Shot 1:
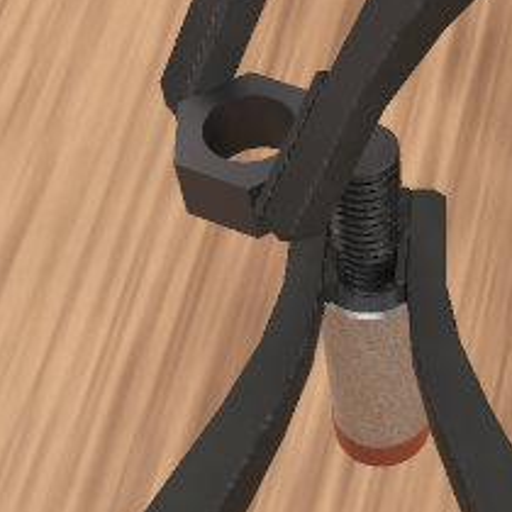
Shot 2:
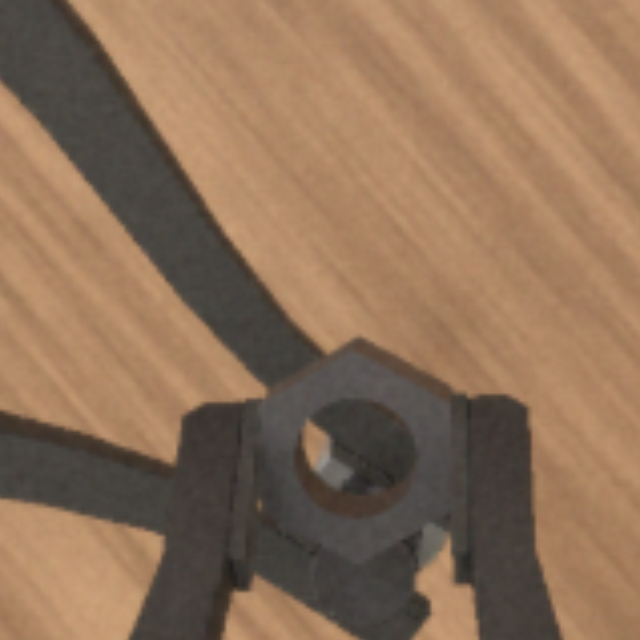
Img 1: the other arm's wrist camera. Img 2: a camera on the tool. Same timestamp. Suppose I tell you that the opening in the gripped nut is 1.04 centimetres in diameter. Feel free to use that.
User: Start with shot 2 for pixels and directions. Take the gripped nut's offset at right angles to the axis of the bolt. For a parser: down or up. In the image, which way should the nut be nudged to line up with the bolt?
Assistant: down
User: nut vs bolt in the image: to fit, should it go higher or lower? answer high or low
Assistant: low
